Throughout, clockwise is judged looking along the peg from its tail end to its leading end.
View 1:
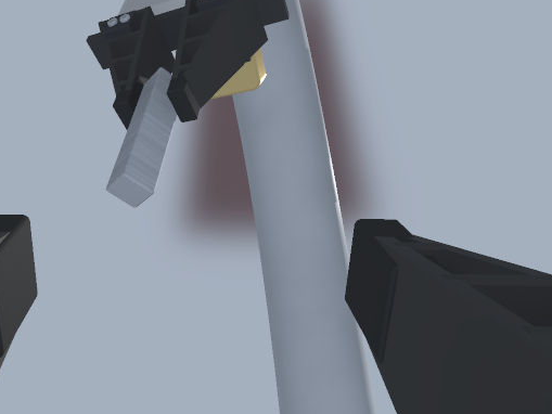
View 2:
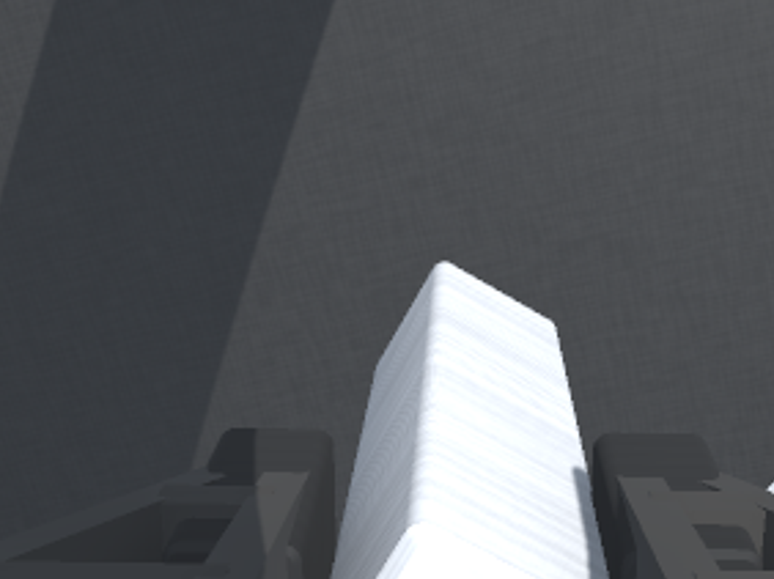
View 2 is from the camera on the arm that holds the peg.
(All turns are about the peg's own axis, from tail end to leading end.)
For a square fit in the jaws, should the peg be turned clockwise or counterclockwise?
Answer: Counterclockwise
